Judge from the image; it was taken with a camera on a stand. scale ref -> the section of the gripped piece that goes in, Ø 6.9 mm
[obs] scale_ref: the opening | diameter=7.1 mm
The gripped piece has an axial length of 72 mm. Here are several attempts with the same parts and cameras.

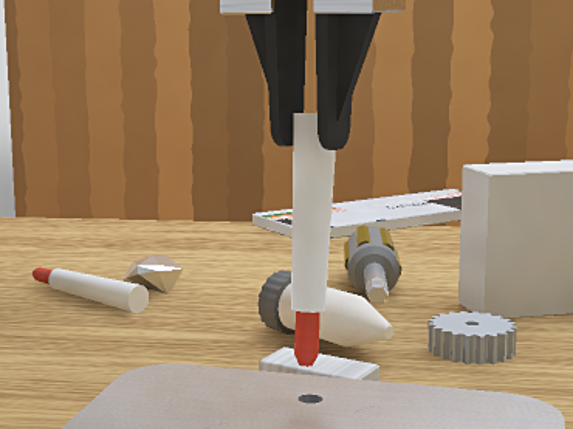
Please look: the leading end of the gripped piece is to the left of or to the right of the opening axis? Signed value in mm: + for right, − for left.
-1.3
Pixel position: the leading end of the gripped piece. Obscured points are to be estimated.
(305, 365)

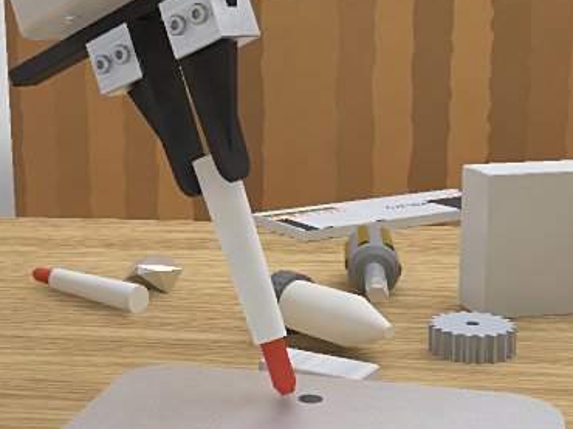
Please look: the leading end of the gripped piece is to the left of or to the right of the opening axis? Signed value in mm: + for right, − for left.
-6.4
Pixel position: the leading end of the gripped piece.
(288, 393)

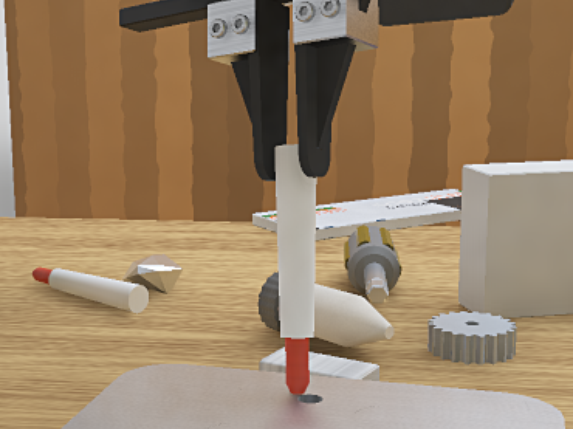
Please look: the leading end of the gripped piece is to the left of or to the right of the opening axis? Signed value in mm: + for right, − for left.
-3.7
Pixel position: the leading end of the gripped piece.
(297, 393)

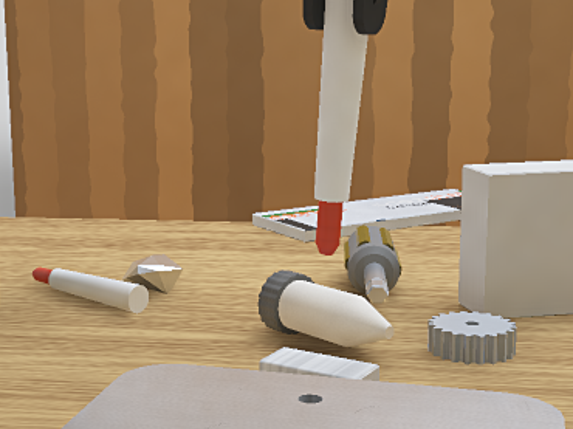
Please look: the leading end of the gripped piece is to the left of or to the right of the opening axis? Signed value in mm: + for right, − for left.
4.3
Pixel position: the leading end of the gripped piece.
(326, 253)

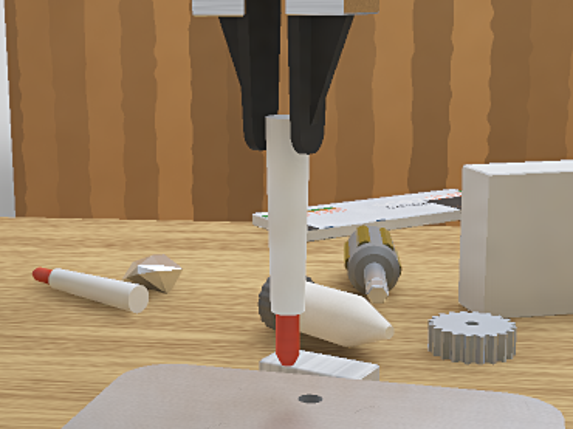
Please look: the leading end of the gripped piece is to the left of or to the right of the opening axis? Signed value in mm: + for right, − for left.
-6.5
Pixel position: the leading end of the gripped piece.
(287, 364)

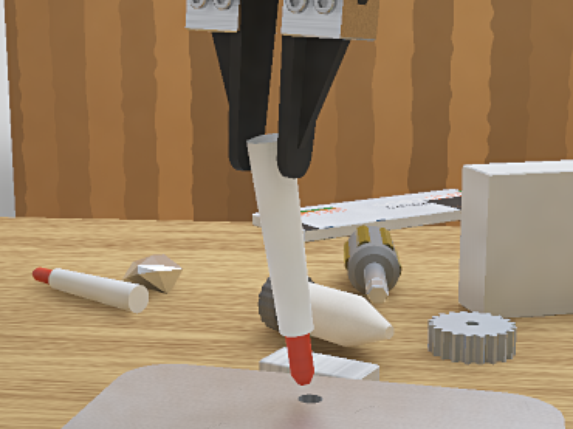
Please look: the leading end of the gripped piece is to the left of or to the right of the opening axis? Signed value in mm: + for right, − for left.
-1.8
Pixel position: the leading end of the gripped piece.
(304, 382)

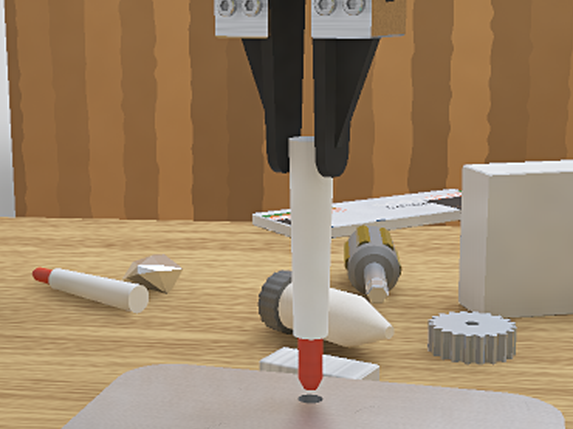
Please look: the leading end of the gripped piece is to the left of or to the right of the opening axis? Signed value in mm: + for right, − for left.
0.0
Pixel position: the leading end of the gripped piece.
(310, 388)

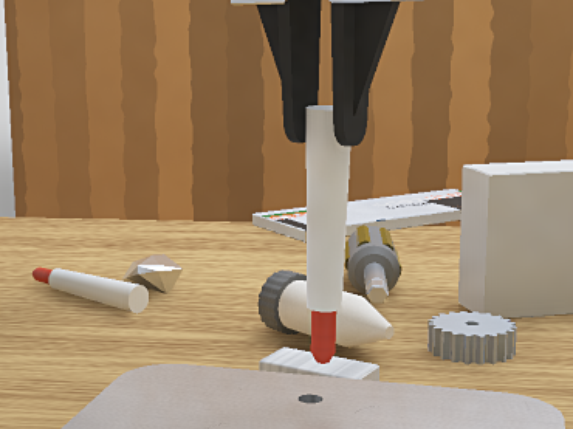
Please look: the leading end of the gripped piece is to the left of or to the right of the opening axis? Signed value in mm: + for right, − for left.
3.4
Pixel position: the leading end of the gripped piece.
(322, 361)
